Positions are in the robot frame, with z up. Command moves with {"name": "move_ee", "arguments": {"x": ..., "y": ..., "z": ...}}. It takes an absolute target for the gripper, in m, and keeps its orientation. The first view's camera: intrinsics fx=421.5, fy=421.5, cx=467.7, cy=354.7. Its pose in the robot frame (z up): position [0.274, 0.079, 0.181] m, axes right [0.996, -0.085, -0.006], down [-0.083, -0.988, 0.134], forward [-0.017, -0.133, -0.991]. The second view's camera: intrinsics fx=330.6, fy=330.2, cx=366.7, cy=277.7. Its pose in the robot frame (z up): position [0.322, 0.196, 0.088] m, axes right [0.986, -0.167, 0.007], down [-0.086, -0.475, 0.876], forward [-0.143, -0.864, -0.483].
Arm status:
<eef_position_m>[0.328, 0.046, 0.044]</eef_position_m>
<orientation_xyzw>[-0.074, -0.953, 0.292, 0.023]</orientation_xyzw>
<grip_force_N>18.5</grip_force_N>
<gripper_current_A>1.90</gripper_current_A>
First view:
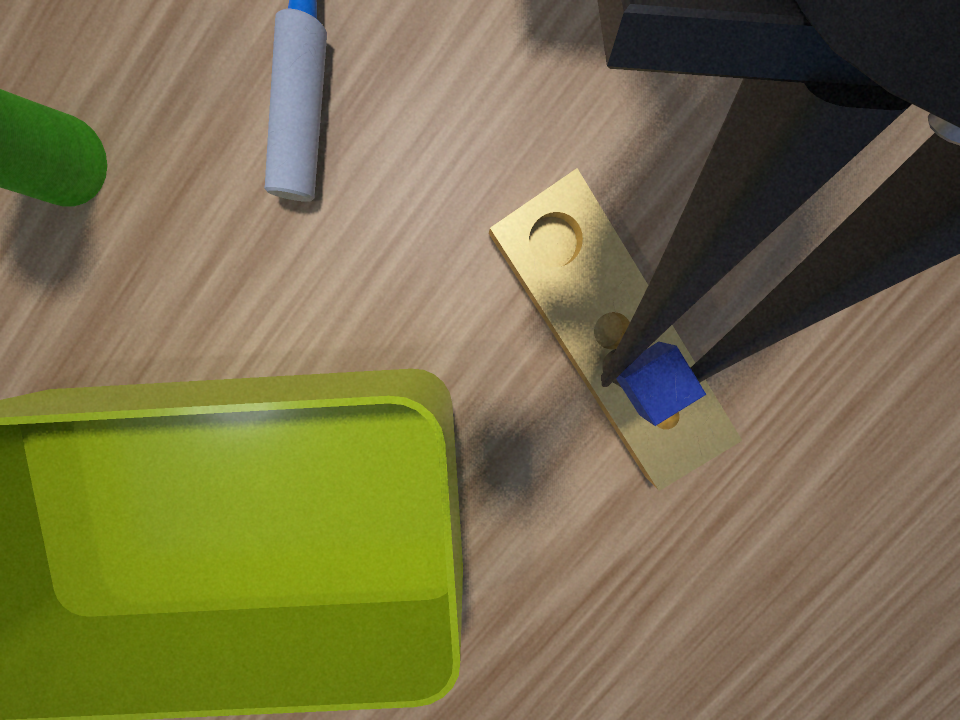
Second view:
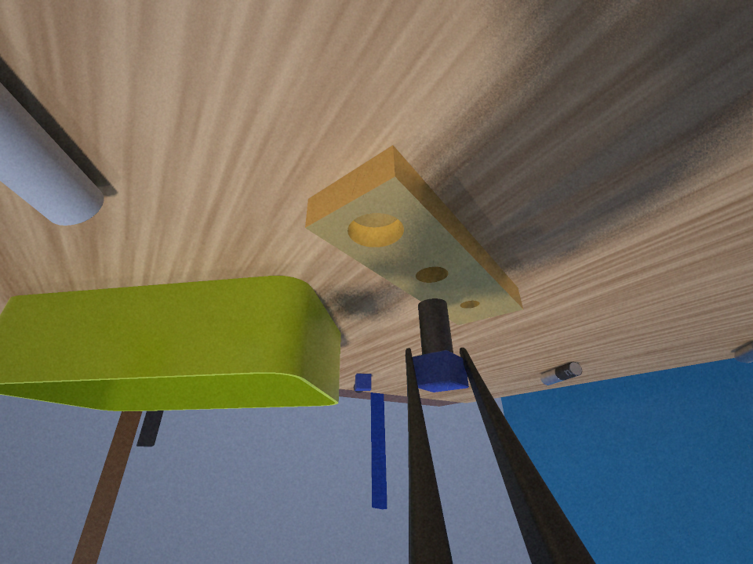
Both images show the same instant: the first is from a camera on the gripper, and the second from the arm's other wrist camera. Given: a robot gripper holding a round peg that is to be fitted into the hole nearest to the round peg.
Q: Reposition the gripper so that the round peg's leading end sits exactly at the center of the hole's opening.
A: {"name": "move_ee", "arguments": {"x": 0.329, "y": 0.059, "z": 0.035}}
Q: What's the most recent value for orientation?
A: [-0.074, -0.953, 0.292, 0.023]
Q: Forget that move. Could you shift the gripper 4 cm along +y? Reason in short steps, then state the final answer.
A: Now at [0.328, 0.046, 0.044]
Move by [0.000, 0.040, 0.000]
x: 0.328 + 0.000 = 0.328
y: 0.046 + 0.040 = 0.086
z: 0.044 + 0.000 = 0.044
Answer: {"name": "move_ee", "arguments": {"x": 0.328, "y": 0.086, "z": 0.044}}
